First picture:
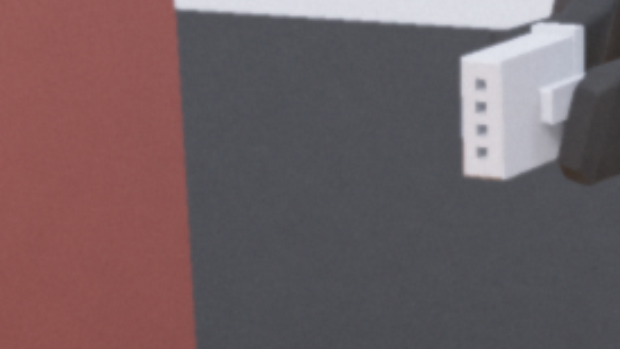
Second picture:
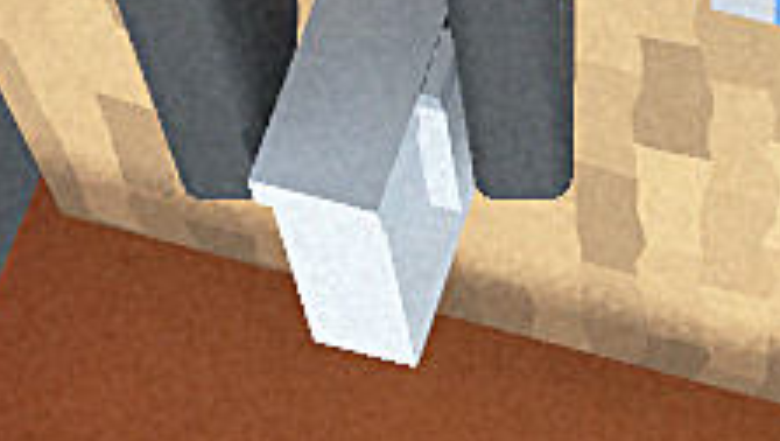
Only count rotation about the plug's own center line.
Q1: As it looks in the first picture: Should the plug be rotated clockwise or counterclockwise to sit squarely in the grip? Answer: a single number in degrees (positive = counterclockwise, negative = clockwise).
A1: -15
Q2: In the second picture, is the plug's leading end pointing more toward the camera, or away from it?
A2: away
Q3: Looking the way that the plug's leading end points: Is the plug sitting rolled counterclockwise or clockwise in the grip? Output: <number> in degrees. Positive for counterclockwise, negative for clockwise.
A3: -15
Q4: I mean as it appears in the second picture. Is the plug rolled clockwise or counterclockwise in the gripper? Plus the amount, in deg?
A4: clockwise, 15°
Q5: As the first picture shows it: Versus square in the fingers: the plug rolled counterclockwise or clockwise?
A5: counterclockwise
